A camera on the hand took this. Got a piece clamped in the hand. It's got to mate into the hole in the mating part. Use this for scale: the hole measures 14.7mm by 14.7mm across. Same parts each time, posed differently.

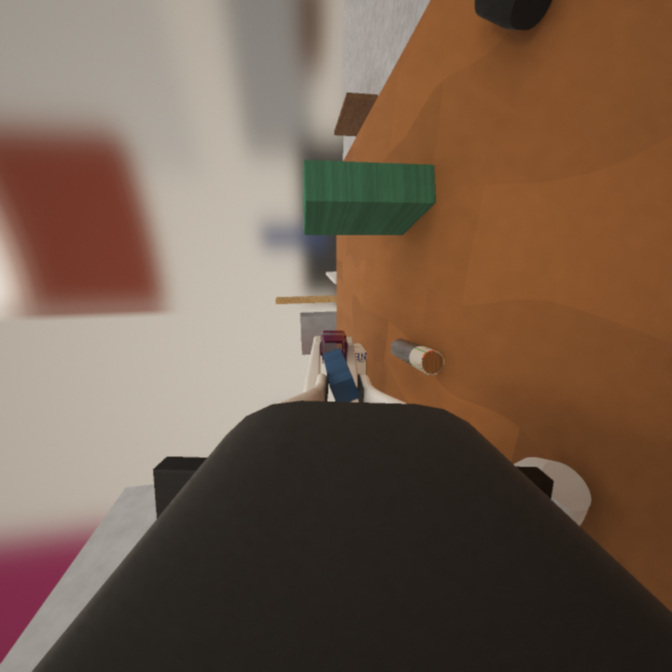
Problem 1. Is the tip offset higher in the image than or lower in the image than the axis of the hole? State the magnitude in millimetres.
1.7 mm lower
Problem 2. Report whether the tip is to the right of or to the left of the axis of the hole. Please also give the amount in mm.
0.1 mm left
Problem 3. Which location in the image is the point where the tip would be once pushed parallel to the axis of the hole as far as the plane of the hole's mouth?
(334, 354)

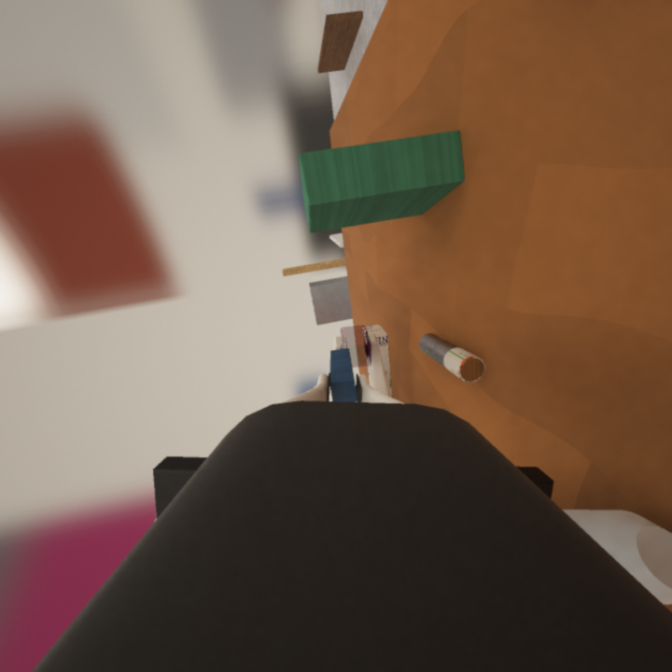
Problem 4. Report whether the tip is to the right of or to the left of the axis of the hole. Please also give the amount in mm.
12.7 mm left
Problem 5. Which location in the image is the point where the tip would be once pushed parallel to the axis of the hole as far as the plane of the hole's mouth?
(340, 357)
